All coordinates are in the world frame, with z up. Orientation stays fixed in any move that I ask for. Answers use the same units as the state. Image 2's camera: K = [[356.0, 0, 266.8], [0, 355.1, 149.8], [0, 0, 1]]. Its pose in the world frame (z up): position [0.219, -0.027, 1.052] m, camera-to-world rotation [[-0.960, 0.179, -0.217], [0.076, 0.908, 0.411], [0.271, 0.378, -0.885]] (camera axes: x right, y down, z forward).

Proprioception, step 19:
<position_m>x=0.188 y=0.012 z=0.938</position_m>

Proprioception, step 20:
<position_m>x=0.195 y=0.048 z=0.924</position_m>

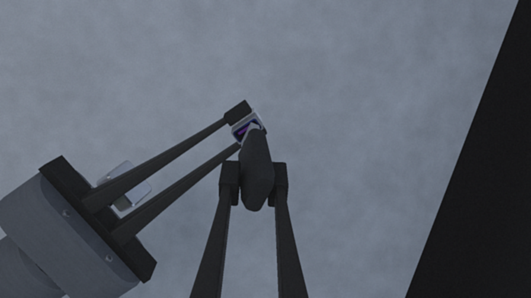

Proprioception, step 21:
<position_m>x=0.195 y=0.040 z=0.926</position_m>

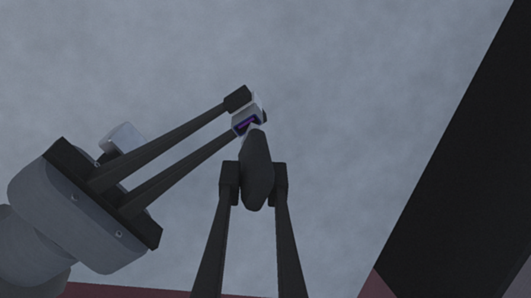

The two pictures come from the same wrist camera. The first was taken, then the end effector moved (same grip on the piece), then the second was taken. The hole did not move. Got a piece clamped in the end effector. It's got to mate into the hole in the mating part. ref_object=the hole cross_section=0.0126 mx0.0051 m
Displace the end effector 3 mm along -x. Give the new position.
x=0.192 y=0.040 z=0.926
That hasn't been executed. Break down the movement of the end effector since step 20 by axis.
x=0.000 y=-0.008 z=0.002
